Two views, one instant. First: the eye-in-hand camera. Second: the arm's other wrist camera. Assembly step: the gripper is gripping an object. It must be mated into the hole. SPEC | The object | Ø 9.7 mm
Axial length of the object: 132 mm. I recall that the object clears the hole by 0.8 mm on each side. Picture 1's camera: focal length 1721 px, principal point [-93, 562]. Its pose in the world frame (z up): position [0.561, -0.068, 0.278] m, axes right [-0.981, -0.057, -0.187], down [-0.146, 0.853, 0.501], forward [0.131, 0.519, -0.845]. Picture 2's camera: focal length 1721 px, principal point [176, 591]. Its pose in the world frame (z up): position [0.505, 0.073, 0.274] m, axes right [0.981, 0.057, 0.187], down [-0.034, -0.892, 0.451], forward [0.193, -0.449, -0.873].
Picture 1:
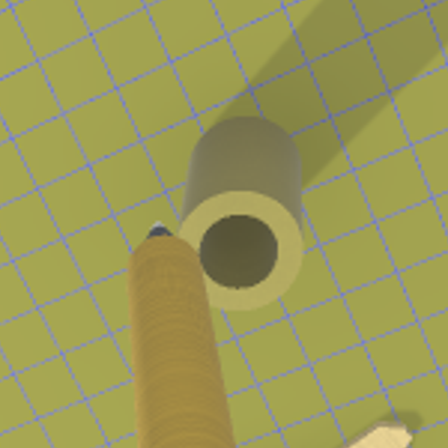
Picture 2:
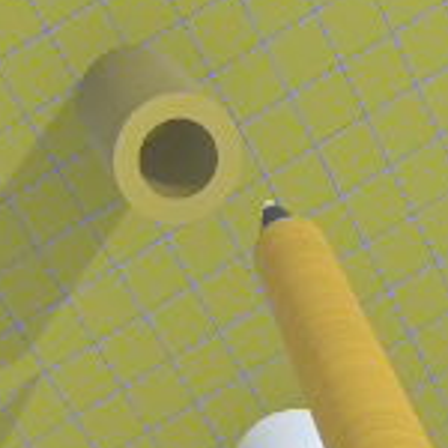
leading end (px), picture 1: [158, 225]
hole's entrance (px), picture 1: [238, 252]
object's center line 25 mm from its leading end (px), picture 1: [165, 281]
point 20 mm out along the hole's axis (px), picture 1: [234, 304]
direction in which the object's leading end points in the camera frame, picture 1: [0.09, -0.46, 0.88]
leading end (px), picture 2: [267, 203]
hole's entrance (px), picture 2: [178, 159]
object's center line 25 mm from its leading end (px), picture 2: [295, 264]
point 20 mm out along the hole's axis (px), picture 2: [207, 195]
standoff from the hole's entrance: 6 mm
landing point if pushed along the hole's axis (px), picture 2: [258, 193]
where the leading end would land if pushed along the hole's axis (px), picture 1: [160, 211]
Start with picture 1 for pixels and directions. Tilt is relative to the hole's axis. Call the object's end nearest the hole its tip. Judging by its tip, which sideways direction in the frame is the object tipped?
Left
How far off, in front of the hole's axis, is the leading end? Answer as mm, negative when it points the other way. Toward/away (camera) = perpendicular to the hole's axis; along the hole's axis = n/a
5
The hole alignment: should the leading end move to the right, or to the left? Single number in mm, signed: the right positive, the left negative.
12
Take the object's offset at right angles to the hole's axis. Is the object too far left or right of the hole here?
left
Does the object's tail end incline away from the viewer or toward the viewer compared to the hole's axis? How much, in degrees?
3° toward
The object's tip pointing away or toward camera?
away
